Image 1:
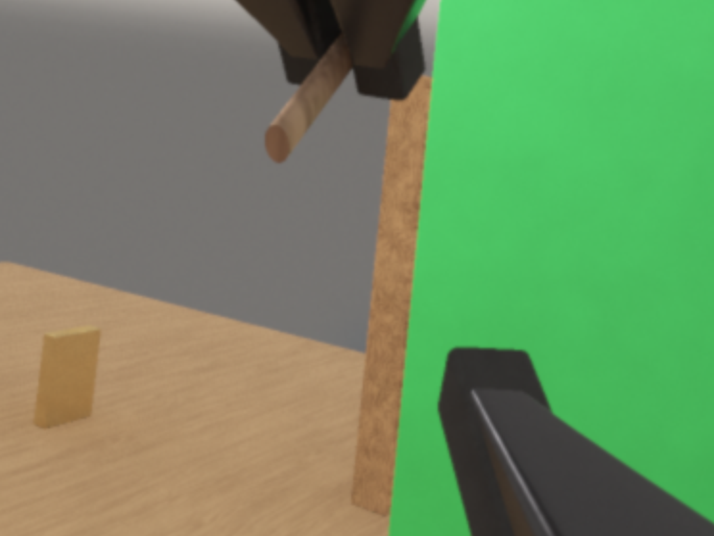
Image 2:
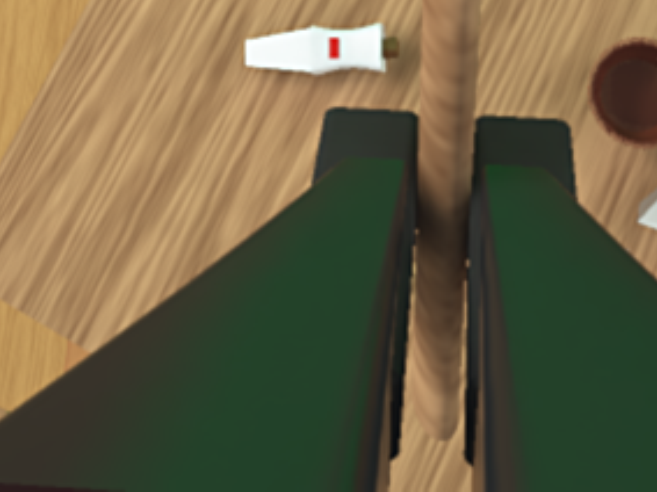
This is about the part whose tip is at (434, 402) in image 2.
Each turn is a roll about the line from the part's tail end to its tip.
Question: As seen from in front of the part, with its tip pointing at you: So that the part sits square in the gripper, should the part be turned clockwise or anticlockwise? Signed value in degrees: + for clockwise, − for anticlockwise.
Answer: -16

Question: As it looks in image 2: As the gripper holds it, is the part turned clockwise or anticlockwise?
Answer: Anticlockwise
